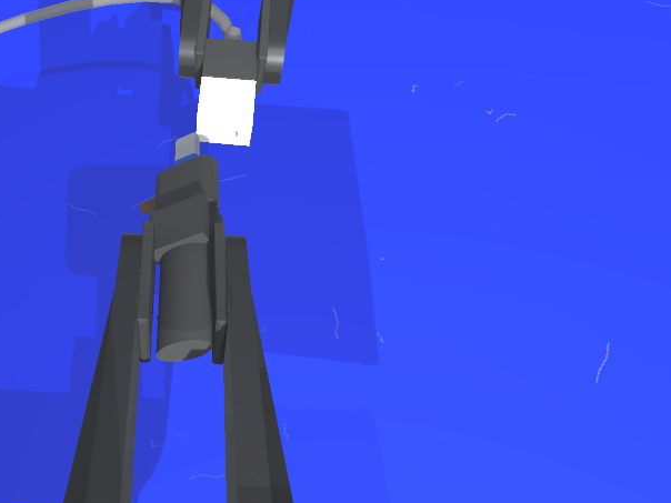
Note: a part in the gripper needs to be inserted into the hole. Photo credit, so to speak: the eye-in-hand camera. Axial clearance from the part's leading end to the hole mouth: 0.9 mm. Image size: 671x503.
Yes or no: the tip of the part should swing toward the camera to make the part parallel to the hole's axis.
Yes
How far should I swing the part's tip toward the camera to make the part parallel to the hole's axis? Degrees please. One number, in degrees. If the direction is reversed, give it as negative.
17.9
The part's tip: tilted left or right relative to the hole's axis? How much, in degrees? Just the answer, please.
4.6° left
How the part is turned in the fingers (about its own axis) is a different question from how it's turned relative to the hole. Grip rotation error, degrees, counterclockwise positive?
+31.4°
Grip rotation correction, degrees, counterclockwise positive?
-31.4°
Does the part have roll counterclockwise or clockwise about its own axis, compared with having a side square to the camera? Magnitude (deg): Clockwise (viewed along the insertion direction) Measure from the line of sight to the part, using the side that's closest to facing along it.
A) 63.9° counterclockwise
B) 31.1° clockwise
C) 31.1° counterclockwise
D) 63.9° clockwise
C
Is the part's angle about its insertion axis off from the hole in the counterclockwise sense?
Yes.
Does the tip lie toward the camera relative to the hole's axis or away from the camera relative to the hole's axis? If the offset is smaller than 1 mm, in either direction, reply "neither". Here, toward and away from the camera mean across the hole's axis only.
Away
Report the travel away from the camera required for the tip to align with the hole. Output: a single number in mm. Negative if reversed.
-2.9
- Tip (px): (187, 139)
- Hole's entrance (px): (223, 133)
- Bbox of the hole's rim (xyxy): [209, 128, 237, 137]
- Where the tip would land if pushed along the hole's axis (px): (187, 135)
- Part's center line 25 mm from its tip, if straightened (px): (175, 236)
